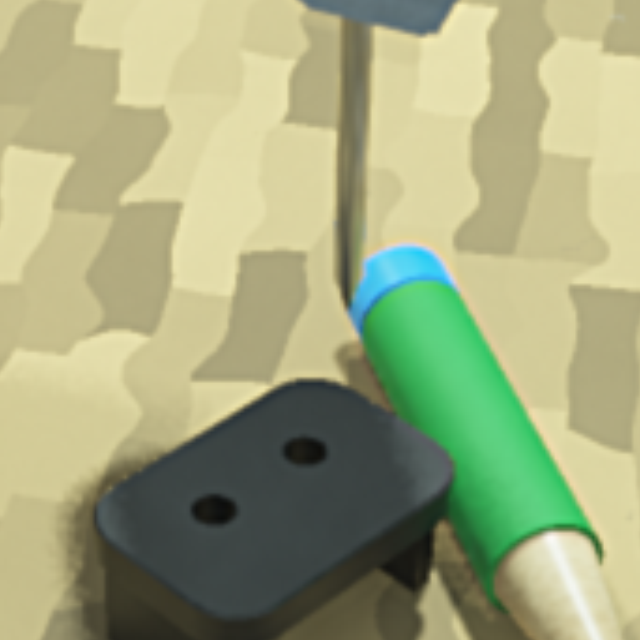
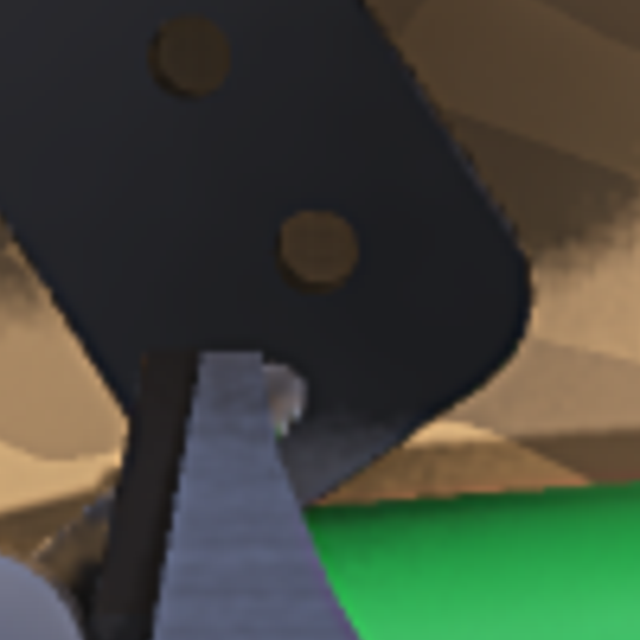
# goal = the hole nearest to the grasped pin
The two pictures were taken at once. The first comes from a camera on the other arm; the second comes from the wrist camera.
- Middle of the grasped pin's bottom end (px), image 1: [347, 309]
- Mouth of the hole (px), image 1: [305, 451]
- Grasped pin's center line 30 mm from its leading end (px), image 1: [355, 76]
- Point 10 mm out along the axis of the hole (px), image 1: [309, 383]
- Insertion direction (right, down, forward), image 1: [0.00, 0.69, 0.73]
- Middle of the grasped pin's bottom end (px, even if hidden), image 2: [289, 381]
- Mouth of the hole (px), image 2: [315, 252]
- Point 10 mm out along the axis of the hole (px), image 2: [303, 279]
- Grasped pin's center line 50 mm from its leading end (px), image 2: [34, 619]
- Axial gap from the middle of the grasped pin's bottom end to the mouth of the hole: 19.7 mm
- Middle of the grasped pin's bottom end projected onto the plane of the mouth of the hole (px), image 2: [315, 314]
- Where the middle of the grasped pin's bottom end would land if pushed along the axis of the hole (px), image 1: [336, 447]
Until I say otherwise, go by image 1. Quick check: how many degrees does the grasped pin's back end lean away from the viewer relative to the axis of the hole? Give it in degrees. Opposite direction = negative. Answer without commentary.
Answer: -6
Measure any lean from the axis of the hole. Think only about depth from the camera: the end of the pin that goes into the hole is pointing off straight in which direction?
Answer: Away from the camera
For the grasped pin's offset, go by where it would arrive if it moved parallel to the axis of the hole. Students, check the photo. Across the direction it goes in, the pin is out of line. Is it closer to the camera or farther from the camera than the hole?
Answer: Farther
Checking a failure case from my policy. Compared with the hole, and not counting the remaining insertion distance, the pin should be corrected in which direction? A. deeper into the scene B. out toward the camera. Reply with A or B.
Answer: B
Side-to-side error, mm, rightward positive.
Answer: 3.6 mm
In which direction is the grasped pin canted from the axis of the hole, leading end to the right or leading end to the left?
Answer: Right
